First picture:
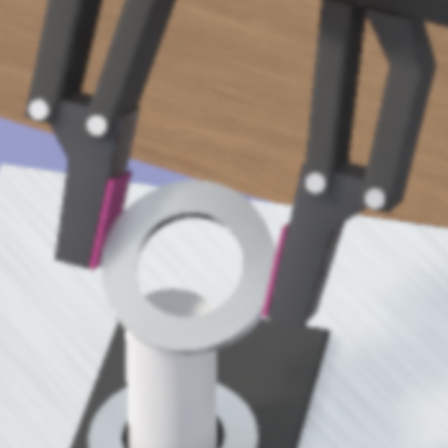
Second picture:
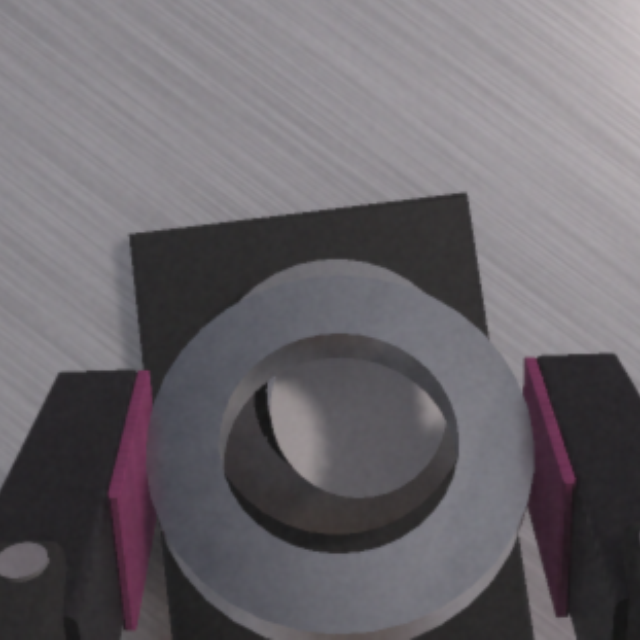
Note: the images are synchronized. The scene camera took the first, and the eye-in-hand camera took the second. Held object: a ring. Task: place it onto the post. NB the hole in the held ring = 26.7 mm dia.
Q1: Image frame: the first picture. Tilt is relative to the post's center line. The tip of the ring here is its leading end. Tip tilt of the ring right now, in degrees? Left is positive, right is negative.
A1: -7°

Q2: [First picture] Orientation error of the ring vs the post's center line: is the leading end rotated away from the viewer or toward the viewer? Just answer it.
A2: away

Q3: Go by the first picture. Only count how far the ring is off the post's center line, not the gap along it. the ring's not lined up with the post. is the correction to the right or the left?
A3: to the left

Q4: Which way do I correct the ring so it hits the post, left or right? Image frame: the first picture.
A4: left

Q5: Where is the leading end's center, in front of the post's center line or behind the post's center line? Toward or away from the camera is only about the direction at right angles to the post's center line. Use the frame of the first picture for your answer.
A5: behind

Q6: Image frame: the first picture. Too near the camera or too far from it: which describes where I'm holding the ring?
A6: Too far from it.
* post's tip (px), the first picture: (171, 319)
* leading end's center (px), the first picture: (191, 270)
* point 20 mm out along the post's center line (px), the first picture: (170, 259)
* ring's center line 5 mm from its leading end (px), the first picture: (188, 264)
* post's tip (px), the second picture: (359, 406)
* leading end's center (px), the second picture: (339, 459)
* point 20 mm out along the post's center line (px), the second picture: (374, 414)
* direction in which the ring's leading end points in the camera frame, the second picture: [0.03, 0.64, 0.76]
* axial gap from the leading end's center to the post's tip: 12.6 mm
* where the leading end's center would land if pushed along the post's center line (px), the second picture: (332, 450)
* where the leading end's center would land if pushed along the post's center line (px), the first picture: (191, 307)
